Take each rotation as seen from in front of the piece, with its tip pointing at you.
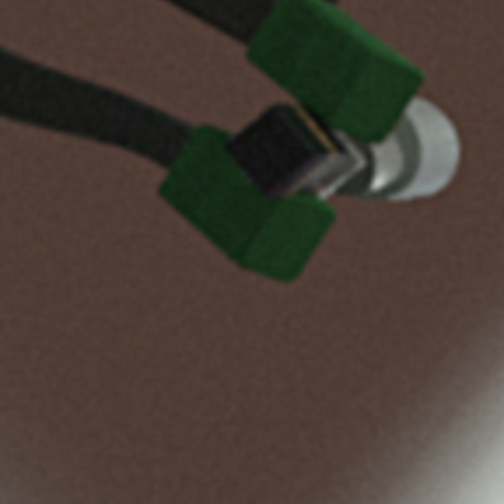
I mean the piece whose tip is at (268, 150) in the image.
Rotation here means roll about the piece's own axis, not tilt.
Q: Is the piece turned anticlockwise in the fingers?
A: No
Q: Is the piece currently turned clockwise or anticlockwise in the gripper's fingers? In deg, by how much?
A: Clockwise, 18 degrees
